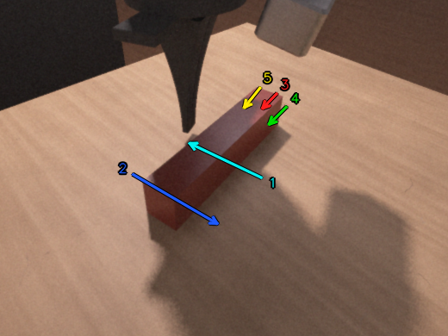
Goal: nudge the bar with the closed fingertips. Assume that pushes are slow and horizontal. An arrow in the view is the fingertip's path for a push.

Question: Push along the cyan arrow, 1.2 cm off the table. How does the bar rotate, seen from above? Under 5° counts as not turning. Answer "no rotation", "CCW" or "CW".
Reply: CW

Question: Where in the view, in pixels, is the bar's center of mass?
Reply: (222, 147)

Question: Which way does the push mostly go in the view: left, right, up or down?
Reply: left

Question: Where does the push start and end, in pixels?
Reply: From (261, 177) to (189, 143)
